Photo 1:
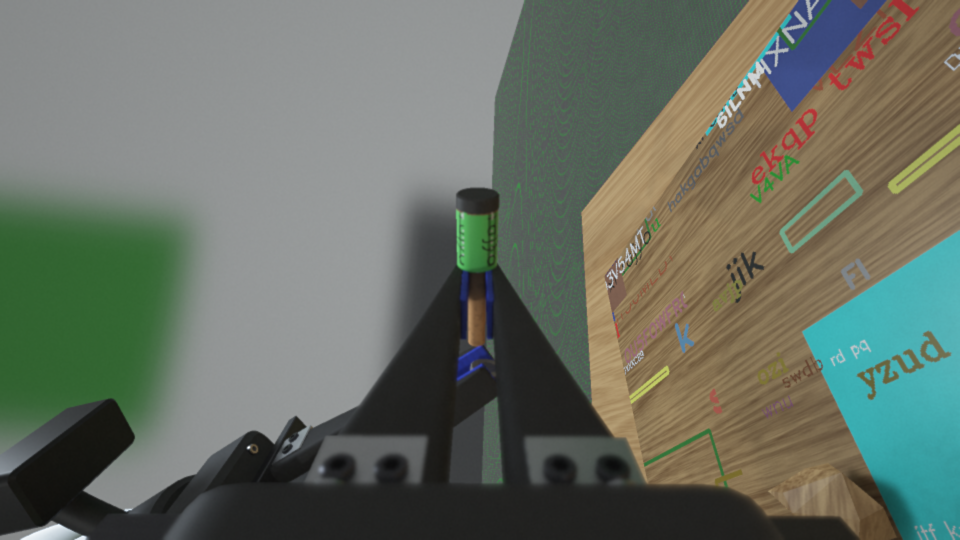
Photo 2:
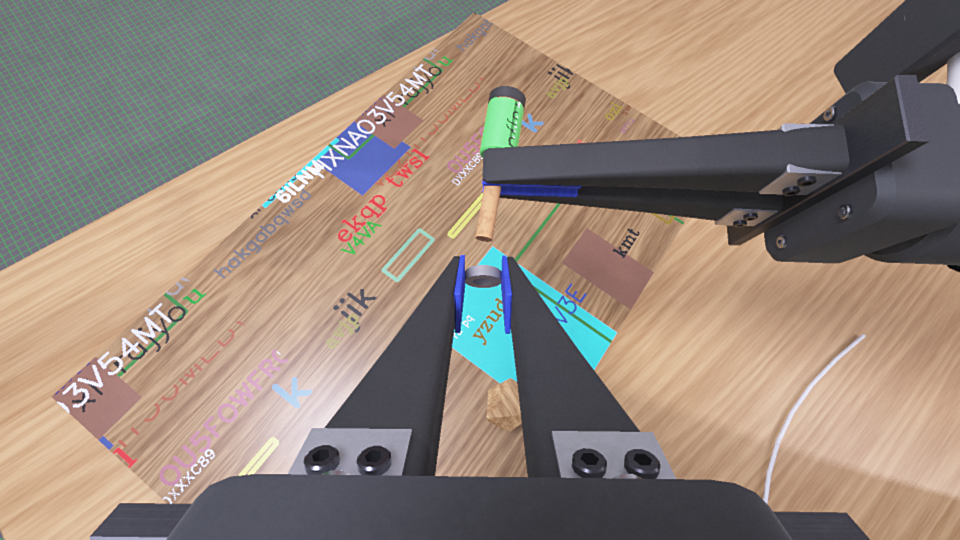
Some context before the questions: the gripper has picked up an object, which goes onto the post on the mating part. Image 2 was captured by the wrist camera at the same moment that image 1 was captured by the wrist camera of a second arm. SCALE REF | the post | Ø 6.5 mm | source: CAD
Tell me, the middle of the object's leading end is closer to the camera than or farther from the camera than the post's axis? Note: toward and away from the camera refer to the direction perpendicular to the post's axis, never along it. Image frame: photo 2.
Farther
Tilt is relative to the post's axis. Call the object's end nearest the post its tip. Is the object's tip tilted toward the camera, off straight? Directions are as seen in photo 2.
No.
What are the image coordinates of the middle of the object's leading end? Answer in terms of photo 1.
(487, 367)
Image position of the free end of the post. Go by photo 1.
(476, 341)
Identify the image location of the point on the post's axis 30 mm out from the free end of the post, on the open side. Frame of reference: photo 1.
(476, 399)
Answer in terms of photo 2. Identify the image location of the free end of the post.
(483, 238)
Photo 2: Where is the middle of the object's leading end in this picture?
(483, 271)
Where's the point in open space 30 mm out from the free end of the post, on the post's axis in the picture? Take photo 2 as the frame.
(470, 318)
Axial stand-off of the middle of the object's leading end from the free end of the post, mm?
11.3 mm
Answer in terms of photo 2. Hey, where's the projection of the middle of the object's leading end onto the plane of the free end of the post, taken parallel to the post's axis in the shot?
(488, 243)
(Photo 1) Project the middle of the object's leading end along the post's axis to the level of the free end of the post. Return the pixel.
(488, 343)
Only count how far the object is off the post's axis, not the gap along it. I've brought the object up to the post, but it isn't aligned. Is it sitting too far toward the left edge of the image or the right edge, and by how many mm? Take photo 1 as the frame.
The right edge, 4.6 mm
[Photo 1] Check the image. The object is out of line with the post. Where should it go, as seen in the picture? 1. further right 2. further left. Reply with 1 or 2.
2
